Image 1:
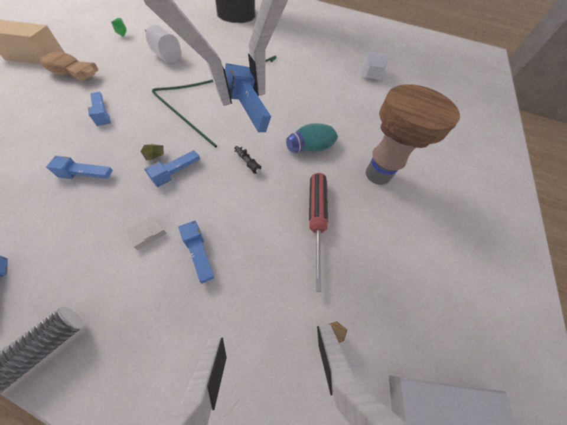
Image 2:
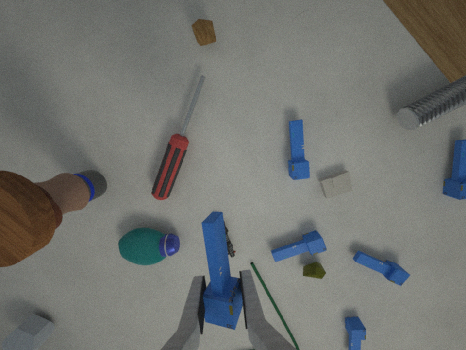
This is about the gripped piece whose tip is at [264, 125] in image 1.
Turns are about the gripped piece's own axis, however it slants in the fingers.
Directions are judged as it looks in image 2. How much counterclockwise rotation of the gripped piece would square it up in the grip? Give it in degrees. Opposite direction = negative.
21.5
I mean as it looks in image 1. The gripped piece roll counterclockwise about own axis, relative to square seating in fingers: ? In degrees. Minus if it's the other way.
-21.5
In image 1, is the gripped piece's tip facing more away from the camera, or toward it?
Toward
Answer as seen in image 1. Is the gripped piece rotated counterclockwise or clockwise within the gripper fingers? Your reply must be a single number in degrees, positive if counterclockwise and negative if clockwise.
-21.5
